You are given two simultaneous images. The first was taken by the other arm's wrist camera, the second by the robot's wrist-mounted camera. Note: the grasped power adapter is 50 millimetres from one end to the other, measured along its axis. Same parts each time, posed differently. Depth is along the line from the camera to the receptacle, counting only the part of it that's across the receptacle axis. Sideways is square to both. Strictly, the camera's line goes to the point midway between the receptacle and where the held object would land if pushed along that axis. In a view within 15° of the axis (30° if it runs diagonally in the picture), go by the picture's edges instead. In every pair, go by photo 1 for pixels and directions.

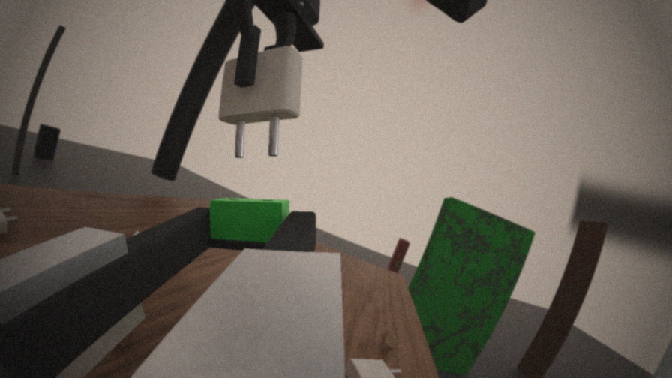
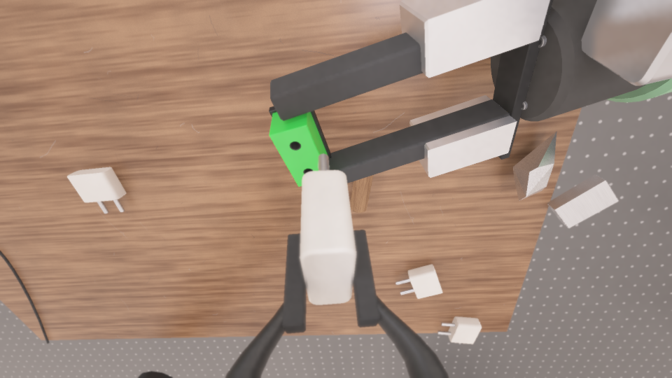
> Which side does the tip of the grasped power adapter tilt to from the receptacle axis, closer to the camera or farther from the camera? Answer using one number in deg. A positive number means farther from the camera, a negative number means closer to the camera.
-0.3

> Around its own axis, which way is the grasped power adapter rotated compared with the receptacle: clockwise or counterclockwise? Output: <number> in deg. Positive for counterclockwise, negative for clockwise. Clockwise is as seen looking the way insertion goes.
-15.4

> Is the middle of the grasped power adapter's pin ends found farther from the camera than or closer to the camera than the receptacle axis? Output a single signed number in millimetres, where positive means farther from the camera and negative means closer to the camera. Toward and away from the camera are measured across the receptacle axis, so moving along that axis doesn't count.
-14.5
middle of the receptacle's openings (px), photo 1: [250, 200]
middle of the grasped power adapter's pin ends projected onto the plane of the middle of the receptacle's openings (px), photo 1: [254, 202]

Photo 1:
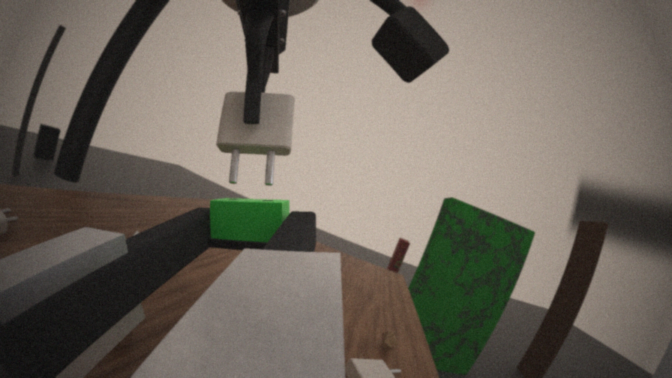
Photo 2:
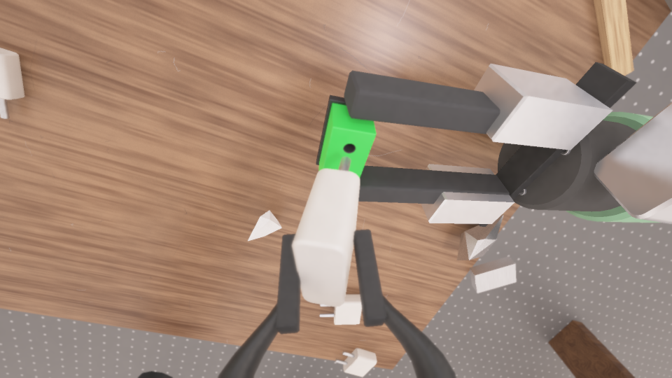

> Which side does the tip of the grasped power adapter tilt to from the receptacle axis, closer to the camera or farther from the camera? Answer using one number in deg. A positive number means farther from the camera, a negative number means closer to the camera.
-11.3

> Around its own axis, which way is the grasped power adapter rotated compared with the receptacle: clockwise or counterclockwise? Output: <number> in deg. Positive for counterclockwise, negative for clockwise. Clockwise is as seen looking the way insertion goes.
11.9

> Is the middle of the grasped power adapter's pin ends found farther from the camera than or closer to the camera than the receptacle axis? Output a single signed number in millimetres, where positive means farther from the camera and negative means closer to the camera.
-0.1
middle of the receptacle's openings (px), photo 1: [250, 200]
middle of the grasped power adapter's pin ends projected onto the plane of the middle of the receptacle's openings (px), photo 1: [250, 200]

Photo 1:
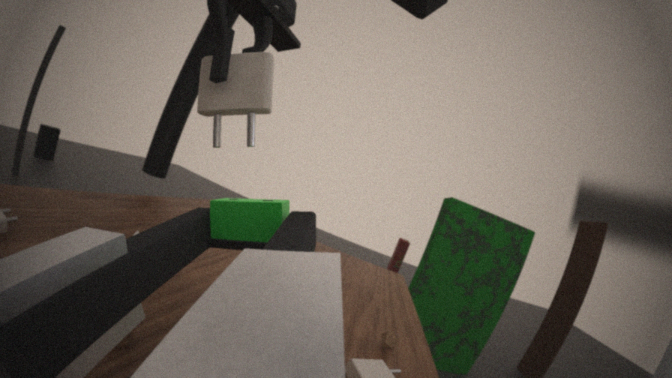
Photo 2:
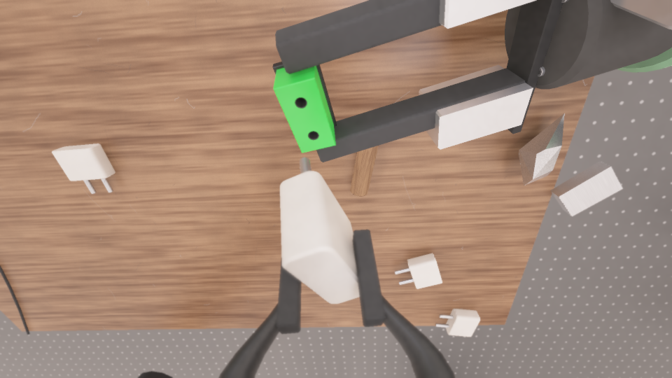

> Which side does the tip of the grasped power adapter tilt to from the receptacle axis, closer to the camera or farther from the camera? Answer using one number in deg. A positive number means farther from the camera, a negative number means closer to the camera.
4.9

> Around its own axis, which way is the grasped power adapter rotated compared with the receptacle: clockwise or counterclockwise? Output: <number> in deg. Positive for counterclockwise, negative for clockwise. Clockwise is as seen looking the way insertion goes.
7.3

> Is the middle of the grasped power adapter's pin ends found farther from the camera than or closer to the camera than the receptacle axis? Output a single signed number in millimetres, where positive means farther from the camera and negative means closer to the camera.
4.1
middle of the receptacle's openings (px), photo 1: [250, 200]
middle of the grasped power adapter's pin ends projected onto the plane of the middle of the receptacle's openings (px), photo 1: [232, 199]

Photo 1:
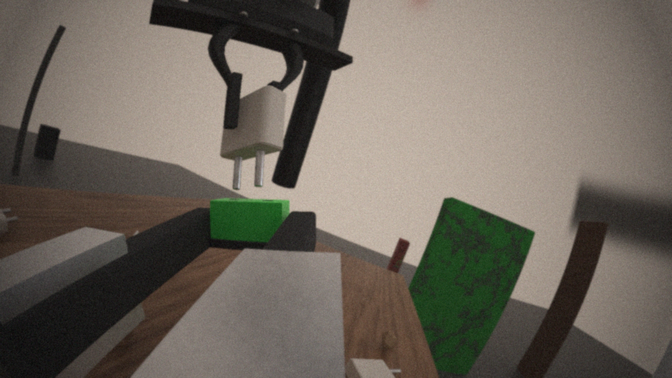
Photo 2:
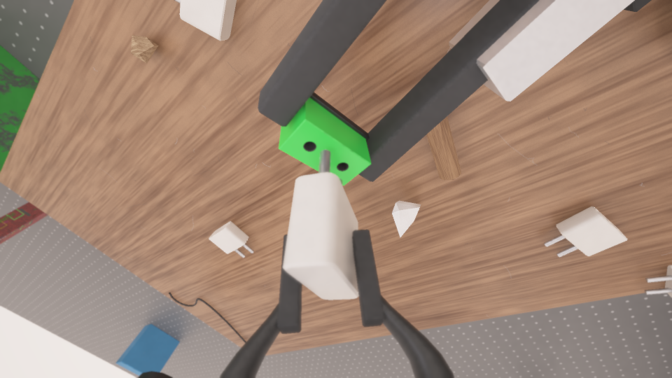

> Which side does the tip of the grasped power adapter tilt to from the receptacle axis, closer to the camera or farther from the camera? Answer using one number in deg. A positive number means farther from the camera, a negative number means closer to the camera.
-9.3

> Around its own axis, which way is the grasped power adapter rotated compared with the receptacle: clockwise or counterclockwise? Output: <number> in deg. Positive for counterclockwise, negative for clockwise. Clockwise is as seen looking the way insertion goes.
-33.1

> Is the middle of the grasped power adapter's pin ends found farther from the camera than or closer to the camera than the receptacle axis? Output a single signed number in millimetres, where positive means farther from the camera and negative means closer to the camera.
-0.3
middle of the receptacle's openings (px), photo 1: [250, 200]
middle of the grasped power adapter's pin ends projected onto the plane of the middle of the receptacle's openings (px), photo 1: [246, 200]

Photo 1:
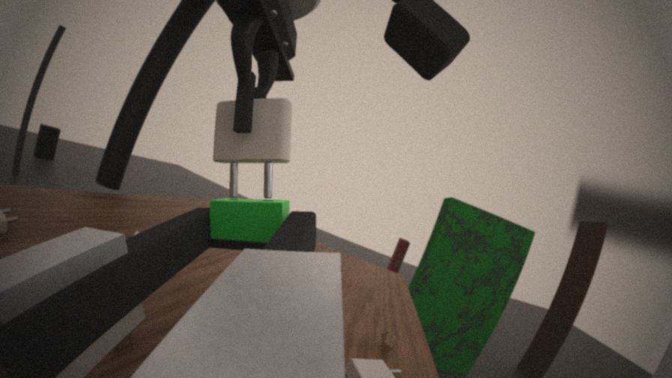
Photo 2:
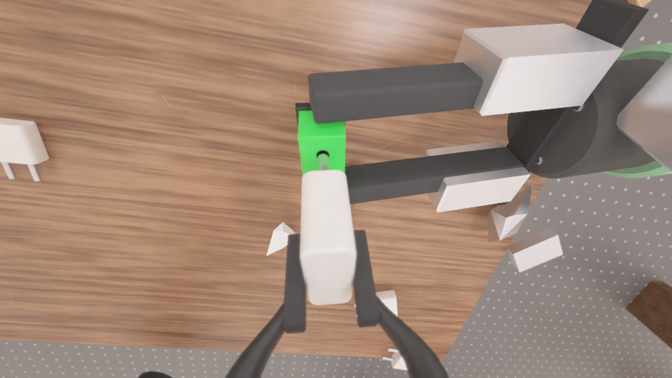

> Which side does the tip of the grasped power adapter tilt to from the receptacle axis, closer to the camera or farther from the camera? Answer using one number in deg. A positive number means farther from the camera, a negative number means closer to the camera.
0.0

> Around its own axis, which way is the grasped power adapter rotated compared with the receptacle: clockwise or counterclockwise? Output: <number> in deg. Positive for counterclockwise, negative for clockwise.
0.0

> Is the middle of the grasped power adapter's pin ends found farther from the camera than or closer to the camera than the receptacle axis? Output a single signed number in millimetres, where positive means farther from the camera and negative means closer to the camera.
0.0
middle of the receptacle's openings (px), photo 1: [250, 200]
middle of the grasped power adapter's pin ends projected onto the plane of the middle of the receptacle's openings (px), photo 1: [250, 200]
